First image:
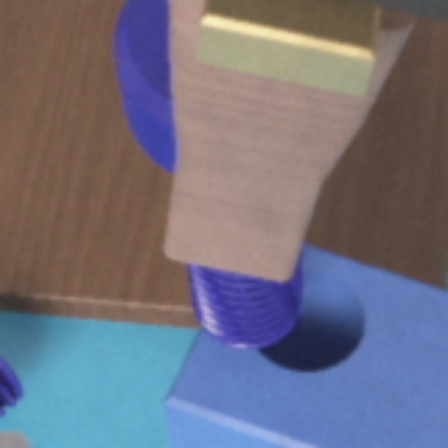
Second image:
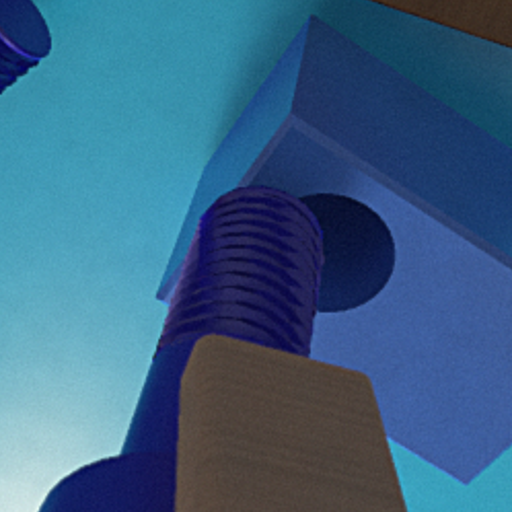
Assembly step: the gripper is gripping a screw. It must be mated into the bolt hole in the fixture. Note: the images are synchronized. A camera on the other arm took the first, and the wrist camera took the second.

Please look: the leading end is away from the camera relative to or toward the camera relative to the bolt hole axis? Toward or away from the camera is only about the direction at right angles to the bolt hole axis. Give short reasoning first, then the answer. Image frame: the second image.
The second image: leading end at (260, 238), bolt hole at (326, 255)
The first image: leading end at (247, 302), bolt hole at (306, 320)
Let g be the gap along the axis, d the offset away from the second image's camera, and s the offset to the right in the second image
s ≈ -10.4 mm
In the second image it looks -1.5 mm out along the axis: 0.49 g + 0.87 d + 0.06 s = -1.5
In the first image it looks 2.9 mm out along the axis: 0.52 g - 0.85 d + 0.11 s = 2.9
Solving: g = 3.2 mm, d = -2.8 mm
Final answer: toward
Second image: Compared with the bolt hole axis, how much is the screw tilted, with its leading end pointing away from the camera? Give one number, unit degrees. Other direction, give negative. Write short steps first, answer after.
Leading end at (260, 238)
20 mm back along its center line: (242, 317)
If it were straight, that would be at (244, 309)
The difference has a component of 8.3 px away from the camera
At about 6.16 px/mm, that's 8.3 / 6.16 = 1.3 mm
Its rear end leans asin(1.3 / 20) = 4° that way, so its leading end points toward the camera
Final answer: -4
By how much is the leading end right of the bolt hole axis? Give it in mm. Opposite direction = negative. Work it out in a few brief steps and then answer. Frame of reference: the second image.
Leading end at (260, 238), bolt hole at (326, 255)
Gap along the axis ≈ 3.1 mm
Pushed straight in, it lands at (262, 229)
Its miss has a component of 66.6 px left
Scale that way ≈ 6.41 px/mm
Offset = 66.6 / 6.41 = 10.4 mm
Final answer: -10.4
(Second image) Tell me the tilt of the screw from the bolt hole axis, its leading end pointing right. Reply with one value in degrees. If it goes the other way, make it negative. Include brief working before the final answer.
Leading end at (260, 238)
20 mm back along its center line: (242, 317)
If it were straight, that would be at (244, 309)
The difference has a component of 1.9 px left
At about 7.38 px/mm, that's 1.9 / 7.38 = 0.3 mm
Its rear end leans asin(0.3 / 20) = 1° that way, so its leading end points right
Final answer: 1
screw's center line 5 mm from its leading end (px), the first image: (246, 288)
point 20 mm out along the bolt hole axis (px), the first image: (308, 258)
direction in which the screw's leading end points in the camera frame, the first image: [-0.01, 0.38, 0.93]
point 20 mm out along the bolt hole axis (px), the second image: (319, 325)
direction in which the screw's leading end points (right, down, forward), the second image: [0.16, -0.54, 0.83]
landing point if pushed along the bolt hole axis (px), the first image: (247, 311)
